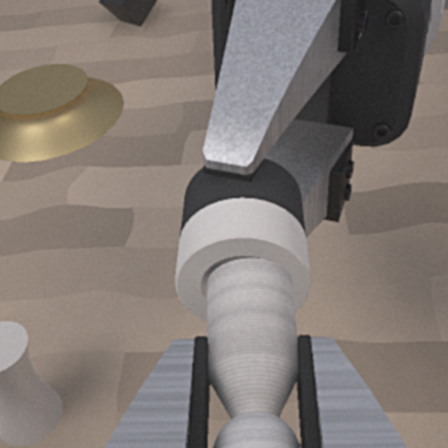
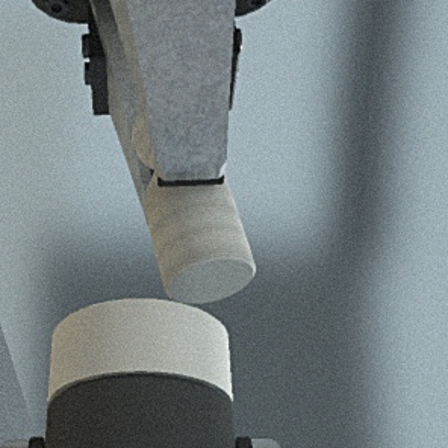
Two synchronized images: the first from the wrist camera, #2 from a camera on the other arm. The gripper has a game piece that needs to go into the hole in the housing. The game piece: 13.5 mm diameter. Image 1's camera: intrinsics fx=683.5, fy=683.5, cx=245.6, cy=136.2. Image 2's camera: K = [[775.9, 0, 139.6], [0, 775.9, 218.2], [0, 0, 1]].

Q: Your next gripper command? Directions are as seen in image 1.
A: Swing the game piece's tail end 12 degrees closer to the camera, pivoting on its leading end. Shift the game piece 1.1 mm left and 10.2 mm farther from the camera. Then guide it straight in.
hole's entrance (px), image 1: (243, 286)
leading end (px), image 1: (249, 280)
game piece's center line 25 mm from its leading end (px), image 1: (256, 441)
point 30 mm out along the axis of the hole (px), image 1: (243, 444)
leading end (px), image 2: (211, 282)
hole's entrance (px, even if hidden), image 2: (140, 338)
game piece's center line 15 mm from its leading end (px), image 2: (186, 197)
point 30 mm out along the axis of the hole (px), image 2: (140, 167)
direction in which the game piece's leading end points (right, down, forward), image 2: [0.20, 0.82, -0.53]
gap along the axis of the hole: 8.2 mm
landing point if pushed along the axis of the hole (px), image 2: (214, 335)
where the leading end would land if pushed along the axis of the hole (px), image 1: (249, 244)
